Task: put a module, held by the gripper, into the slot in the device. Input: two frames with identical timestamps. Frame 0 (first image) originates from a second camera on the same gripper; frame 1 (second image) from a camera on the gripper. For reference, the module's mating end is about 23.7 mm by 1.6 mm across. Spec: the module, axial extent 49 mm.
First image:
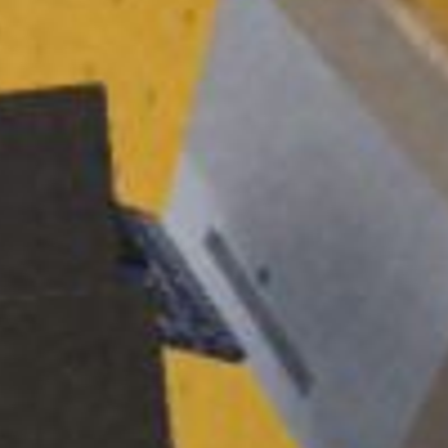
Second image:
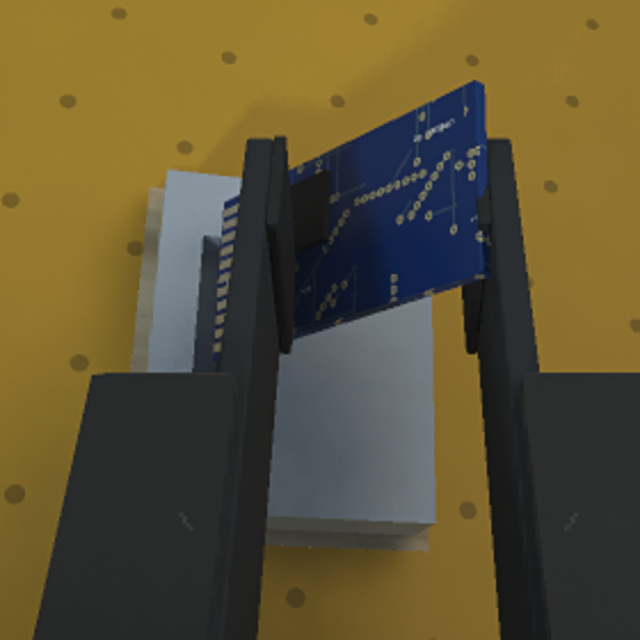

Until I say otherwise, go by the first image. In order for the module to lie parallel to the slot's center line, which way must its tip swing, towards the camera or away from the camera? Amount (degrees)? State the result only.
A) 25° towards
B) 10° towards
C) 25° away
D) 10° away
A
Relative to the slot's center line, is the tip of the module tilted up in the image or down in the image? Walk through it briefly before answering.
Tip at (196, 286)
10 mm back along its center line: (137, 268)
If it were straight, that would be at (117, 301)
The difference has a component of 27.6 px up in the image
At about 8.92 px/mm, that's 27.6 / 8.92 = 3.1 mm
Its back end leans asin(3.1 / 10) = 18° that way, so its tip points down in the image
Final answer: down
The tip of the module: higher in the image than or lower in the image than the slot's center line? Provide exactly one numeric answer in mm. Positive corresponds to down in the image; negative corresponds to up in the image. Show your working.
Tip at (196, 286), slot at (254, 305)
Gap along the axis ≈ 5.9 mm
Pushed straight in, it lands at (241, 278)
Its miss has a component of 29.1 px up in the image
Scale that way ≈ 8.62 px/mm
Offset = 29.1 / 8.62 = 3.4 mm
Final answer: -3.4
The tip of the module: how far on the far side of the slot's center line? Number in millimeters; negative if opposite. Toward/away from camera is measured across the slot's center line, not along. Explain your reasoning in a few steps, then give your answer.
The first image: tip at (196, 286), slot at (254, 305)
The second image: tip at (222, 280), slot at (210, 319)
Let g be the gap along the axis, d the offset away from the first image's camera, and s the offset downward in the first image
s ≈ -3.4 mm
In the first image it looks 6.0 mm out along the axis: 0.88 g + 0.47 d + 0.01 s = 6.0
In the second image it looks 0.0 mm across the axis (right is positive): -0.88 d - 0.47 s = 0.0
Solving: g = 5.9 mm, d = 1.8 mm
Final answer: 1.8
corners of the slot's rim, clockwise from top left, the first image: (209, 220), (313, 377), (304, 400), (203, 243)
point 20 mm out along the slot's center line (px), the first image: (96, 335)
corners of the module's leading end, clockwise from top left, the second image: (223, 202), (232, 205), (220, 363), (211, 361)
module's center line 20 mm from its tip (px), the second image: (315, 242)
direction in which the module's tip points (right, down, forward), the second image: [-0.69, 0.28, 0.66]
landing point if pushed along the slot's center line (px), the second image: (217, 295)
